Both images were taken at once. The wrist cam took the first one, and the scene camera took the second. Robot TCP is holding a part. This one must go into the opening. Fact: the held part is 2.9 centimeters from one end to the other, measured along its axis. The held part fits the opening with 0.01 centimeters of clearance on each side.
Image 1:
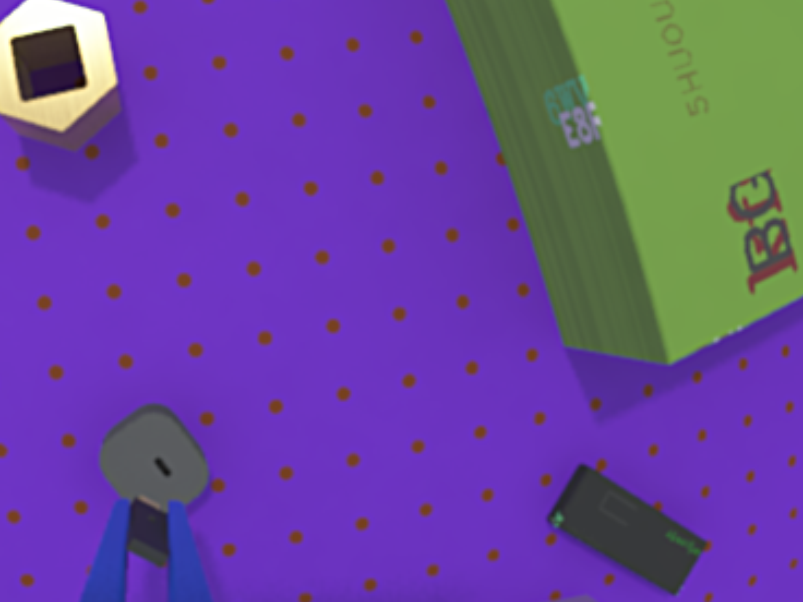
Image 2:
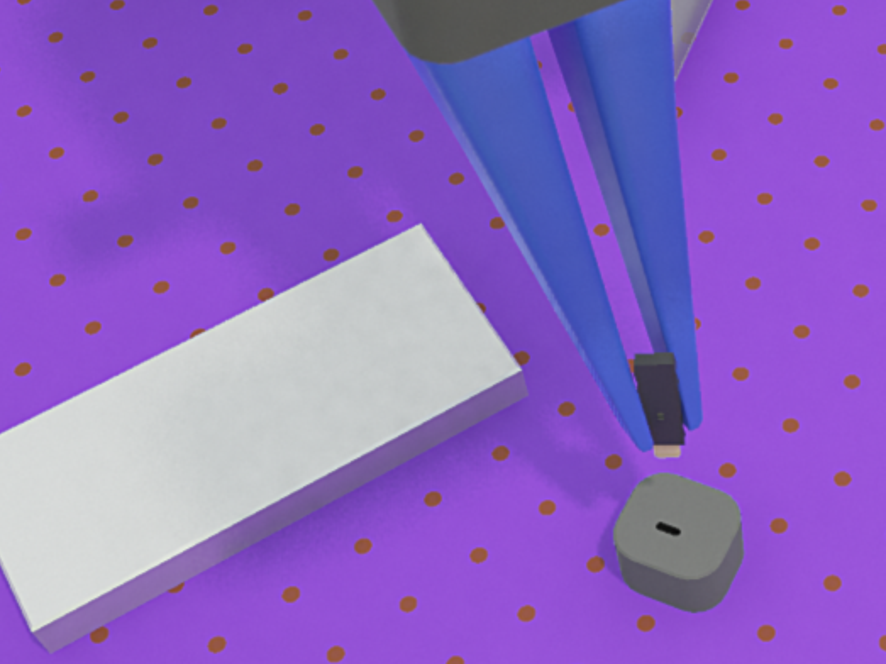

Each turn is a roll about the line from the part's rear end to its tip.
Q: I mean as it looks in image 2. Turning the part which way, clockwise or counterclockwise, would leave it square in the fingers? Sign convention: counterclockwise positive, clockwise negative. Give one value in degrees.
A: +28
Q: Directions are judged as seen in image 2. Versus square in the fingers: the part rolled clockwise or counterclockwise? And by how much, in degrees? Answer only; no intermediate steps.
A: Clockwise, 28 deg
